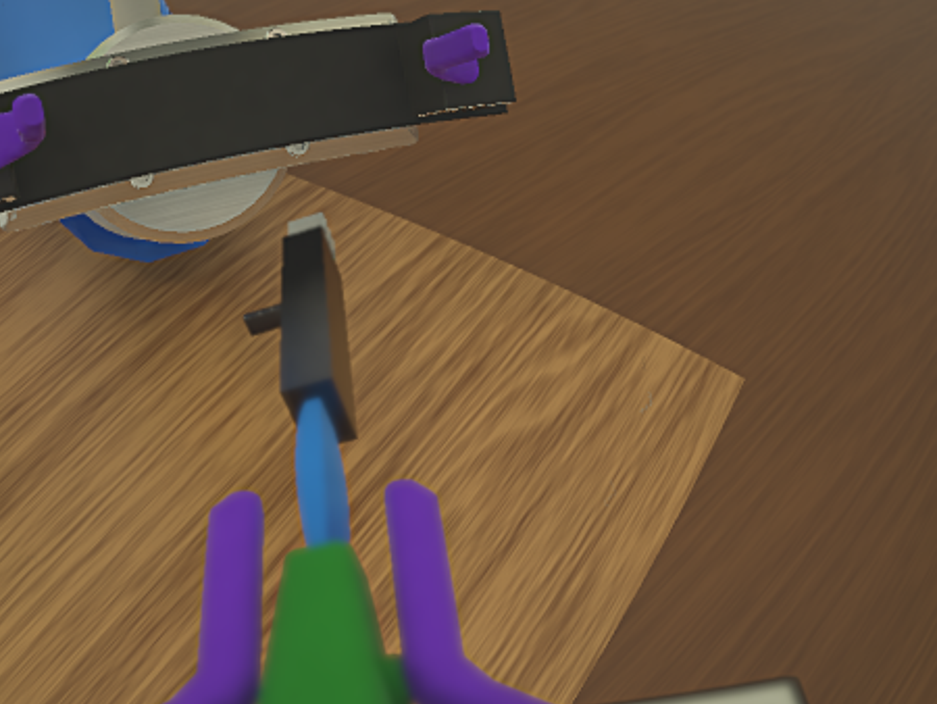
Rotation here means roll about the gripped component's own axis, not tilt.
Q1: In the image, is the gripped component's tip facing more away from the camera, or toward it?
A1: away
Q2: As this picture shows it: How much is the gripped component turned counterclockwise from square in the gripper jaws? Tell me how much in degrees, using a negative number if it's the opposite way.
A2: 14
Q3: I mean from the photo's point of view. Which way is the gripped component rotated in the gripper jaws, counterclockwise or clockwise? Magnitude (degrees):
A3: 14° counterclockwise
